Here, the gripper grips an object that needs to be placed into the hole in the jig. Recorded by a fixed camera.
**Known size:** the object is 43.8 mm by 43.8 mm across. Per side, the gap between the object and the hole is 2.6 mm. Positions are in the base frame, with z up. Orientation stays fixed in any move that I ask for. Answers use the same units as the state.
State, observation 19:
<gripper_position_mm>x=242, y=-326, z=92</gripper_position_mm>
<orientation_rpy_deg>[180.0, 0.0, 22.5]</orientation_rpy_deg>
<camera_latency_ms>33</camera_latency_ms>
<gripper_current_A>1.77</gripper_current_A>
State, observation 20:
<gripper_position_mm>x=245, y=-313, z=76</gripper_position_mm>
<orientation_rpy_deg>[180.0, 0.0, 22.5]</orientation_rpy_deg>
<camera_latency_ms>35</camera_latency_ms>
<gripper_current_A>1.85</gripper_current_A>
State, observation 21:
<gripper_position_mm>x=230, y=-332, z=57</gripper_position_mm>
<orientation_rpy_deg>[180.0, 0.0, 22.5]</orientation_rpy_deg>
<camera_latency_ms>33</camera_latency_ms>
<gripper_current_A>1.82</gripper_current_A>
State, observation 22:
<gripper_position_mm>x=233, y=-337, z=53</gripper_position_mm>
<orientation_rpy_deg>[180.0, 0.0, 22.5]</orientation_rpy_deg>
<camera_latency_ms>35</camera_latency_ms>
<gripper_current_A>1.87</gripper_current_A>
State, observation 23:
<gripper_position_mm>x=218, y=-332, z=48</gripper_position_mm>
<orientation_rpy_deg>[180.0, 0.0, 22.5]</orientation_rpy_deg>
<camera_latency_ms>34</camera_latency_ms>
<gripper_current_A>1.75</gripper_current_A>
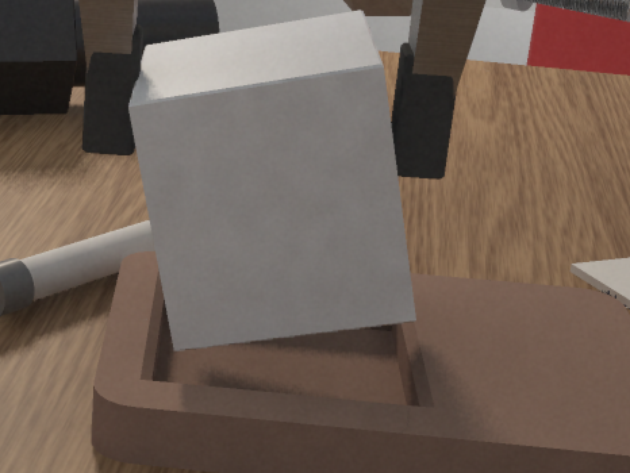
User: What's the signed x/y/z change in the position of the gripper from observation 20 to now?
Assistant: x=-27, y=-19, z=-28
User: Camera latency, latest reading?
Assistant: 34 ms
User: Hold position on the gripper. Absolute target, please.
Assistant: x=218, y=-332, z=48
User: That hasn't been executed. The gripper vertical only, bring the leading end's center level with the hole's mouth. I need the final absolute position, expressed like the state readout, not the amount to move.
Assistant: x=218, y=-332, z=39
